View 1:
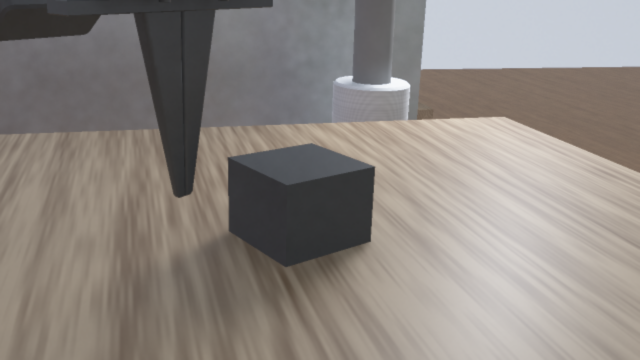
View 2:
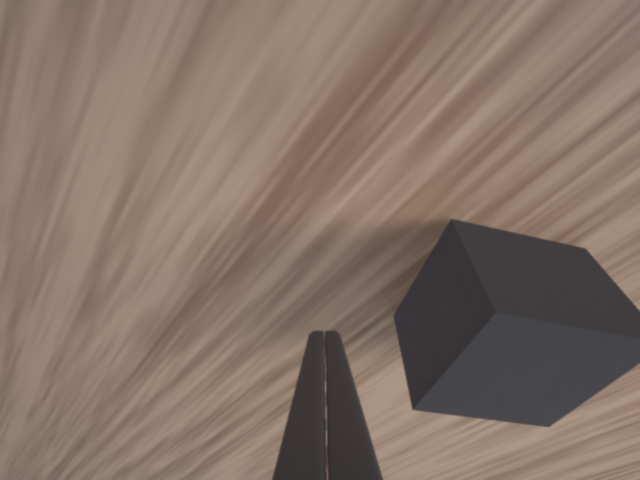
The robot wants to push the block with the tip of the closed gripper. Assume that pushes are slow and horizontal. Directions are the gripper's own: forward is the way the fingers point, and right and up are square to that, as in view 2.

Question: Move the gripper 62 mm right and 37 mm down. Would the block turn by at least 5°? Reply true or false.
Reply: true

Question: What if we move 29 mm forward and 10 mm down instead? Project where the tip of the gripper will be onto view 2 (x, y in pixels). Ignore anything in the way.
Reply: (323, 287)

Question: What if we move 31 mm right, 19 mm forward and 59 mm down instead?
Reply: (392, 376)

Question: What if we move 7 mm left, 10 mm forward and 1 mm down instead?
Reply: (303, 311)

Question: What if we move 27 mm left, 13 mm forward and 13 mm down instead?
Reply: (251, 326)
